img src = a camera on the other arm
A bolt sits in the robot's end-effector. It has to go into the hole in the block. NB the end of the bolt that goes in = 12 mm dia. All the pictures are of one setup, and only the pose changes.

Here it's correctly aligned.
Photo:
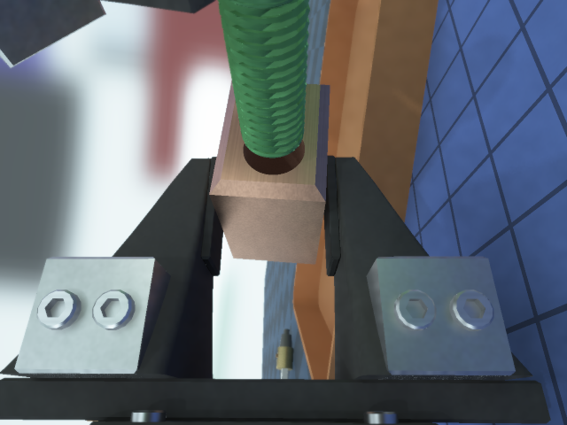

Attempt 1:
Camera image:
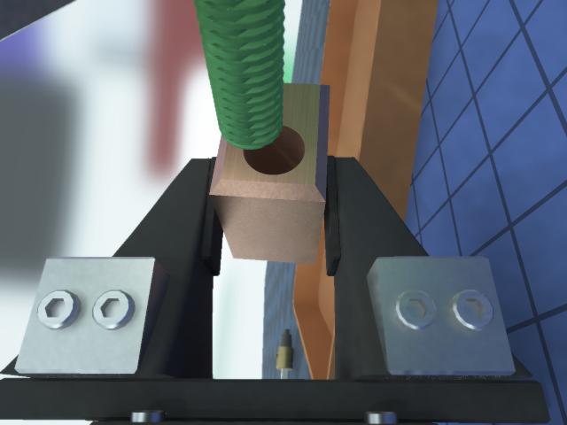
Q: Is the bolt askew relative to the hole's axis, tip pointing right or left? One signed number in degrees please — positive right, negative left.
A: -2.0
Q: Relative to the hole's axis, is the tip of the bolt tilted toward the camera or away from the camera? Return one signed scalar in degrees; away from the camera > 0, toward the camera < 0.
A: -1.6

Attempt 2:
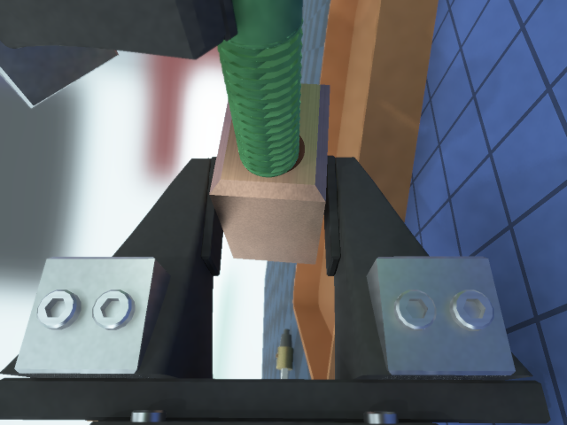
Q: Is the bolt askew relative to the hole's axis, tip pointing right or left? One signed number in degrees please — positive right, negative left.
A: 0.0
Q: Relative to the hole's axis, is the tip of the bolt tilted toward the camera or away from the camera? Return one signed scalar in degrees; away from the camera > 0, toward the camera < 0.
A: 0.0

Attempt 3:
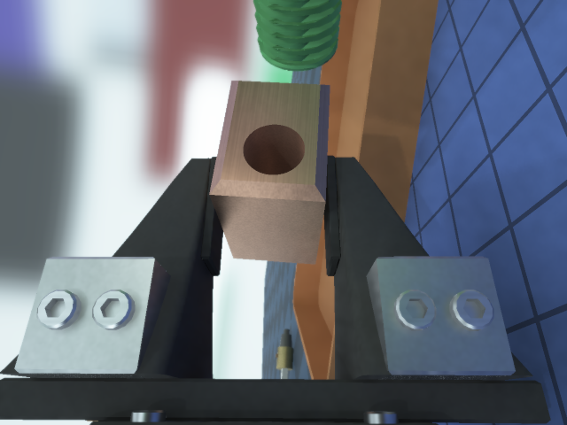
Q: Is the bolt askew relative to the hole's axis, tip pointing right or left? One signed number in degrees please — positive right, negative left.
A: 1.0
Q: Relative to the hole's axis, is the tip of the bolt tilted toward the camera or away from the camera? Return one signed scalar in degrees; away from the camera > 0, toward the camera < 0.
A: -2.7

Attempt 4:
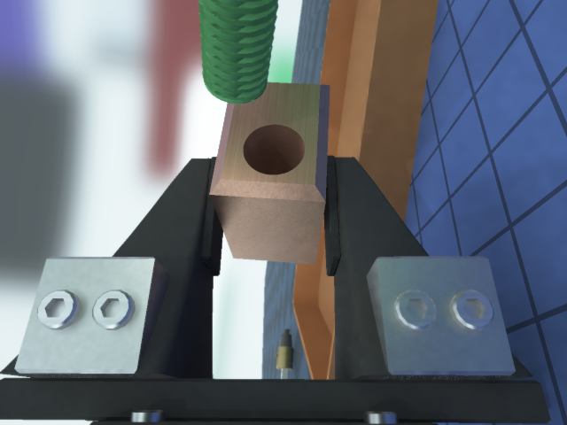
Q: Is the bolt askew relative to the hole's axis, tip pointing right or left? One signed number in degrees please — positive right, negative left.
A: -9.0
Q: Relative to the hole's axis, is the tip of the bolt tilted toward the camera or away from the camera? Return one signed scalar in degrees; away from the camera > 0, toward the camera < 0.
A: 2.1

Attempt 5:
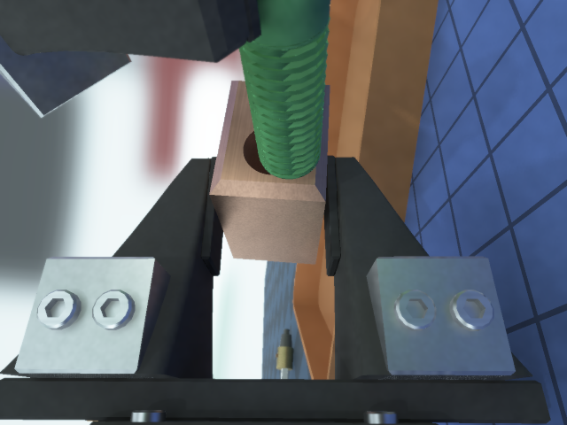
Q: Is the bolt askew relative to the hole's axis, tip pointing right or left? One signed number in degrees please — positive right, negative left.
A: 1.7
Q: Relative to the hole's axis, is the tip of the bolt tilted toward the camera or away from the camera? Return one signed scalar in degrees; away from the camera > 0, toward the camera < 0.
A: 1.4

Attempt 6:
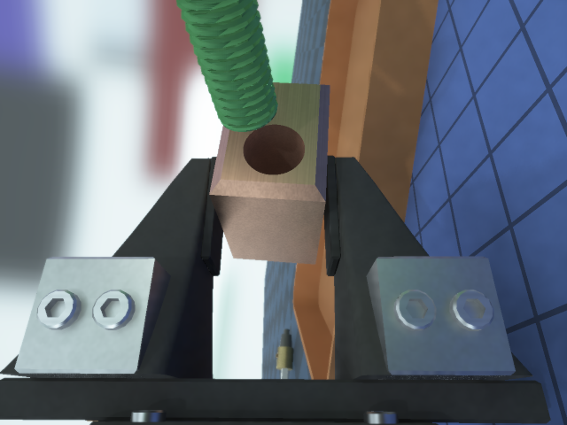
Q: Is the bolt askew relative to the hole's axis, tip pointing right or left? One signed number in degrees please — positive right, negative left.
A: 6.3
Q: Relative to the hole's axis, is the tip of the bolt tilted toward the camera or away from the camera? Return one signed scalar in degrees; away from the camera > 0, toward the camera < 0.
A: -8.8

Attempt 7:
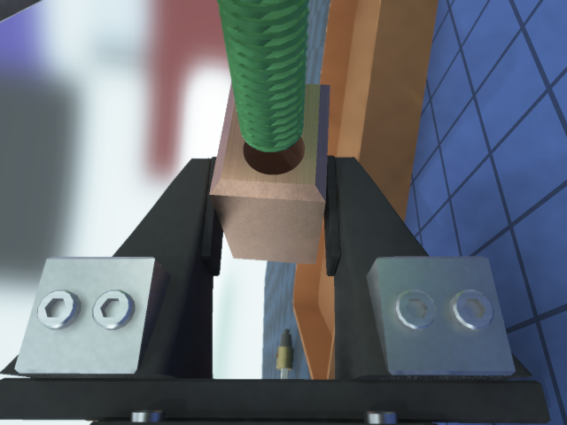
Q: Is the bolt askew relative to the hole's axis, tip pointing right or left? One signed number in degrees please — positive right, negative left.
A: -0.2
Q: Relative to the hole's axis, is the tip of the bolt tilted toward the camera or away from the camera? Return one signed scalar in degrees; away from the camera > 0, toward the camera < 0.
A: 0.0
